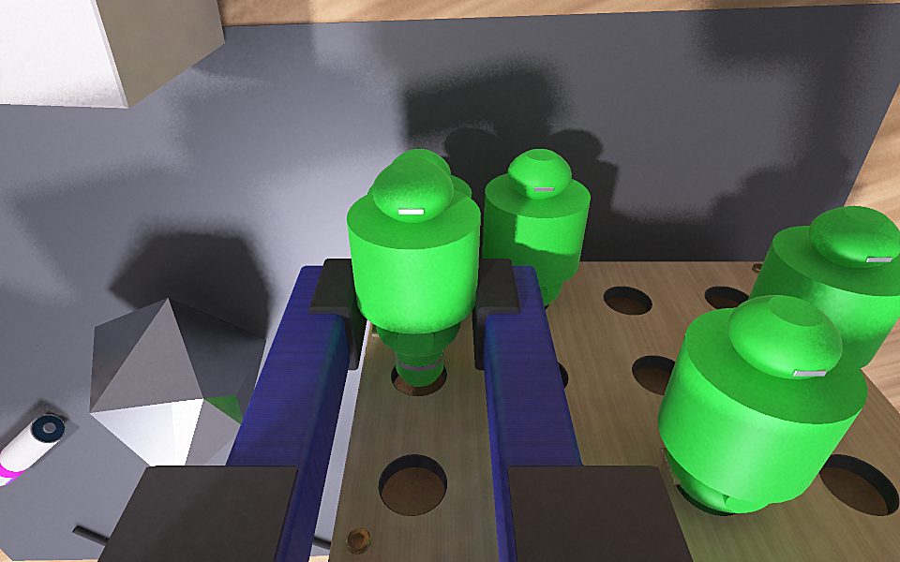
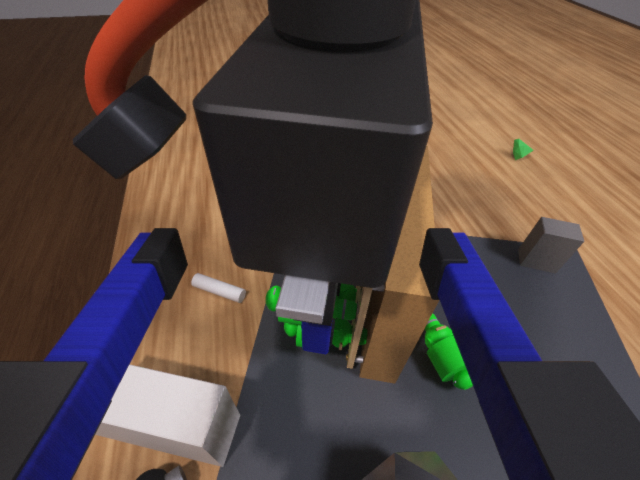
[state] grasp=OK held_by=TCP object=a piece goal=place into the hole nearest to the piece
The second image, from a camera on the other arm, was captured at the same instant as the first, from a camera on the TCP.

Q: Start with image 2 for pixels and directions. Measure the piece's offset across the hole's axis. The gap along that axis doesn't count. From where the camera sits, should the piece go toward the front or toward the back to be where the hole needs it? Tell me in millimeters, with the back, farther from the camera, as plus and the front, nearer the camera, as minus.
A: -0.7 mm
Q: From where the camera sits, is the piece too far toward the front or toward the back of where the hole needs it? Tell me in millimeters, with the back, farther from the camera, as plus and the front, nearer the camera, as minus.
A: +0.7 mm
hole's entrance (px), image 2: [356, 311]
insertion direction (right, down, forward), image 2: [0.99, 0.14, -0.09]
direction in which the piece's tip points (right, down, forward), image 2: [0.99, 0.14, -0.09]
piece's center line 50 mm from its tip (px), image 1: [413, 205]
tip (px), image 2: [356, 311]
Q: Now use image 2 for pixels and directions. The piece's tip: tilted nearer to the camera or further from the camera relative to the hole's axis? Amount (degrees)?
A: 0.0 degrees
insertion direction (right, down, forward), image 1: [0.00, 0.81, 0.58]
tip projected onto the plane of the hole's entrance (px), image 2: [356, 311]
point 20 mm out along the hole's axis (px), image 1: [416, 316]
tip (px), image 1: [420, 372]
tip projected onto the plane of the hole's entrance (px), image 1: [420, 373]
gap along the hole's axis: 0.1 mm
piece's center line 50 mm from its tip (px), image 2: [280, 299]
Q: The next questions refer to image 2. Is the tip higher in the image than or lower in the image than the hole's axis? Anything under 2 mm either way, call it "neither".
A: neither
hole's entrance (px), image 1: [418, 374]
